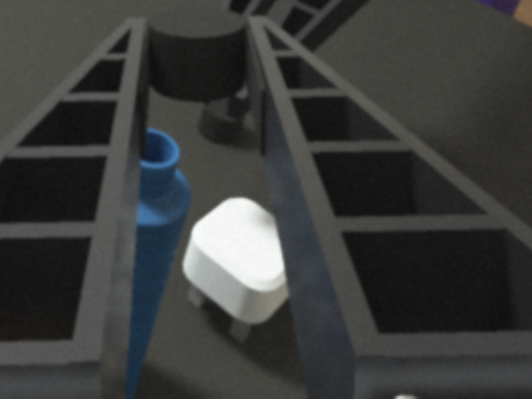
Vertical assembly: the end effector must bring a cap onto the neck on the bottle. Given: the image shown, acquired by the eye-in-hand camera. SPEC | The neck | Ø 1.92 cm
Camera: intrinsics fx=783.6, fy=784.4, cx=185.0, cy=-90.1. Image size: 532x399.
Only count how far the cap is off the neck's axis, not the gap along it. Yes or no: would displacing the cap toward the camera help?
No
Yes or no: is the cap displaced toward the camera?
Yes
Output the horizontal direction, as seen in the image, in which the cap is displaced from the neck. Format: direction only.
right
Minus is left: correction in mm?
-8.0 mm
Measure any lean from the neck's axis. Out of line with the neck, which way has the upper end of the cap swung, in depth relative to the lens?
Away from the lens
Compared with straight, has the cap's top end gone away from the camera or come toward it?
Away
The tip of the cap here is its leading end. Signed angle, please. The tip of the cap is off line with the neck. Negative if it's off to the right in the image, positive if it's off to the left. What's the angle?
-15°
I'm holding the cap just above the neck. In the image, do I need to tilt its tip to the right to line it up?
No
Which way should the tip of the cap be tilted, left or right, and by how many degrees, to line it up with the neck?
Left, 15 degrees
